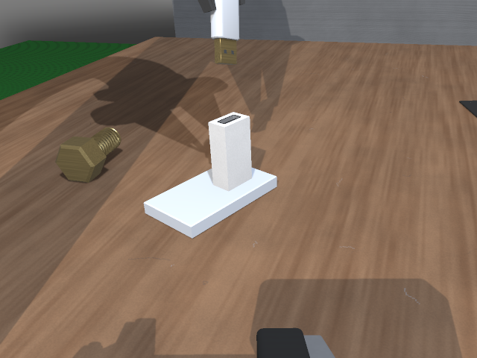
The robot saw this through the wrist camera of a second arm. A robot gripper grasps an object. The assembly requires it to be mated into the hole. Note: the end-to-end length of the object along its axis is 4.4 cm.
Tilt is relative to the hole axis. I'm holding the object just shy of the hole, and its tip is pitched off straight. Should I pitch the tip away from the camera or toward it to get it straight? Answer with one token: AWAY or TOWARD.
AWAY

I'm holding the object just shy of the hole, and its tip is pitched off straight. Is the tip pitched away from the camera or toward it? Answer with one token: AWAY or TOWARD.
TOWARD

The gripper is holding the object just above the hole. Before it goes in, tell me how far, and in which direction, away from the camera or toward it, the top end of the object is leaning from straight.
19 degrees, away from the camera

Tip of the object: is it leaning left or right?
Left.

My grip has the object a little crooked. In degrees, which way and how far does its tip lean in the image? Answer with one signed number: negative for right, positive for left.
2°
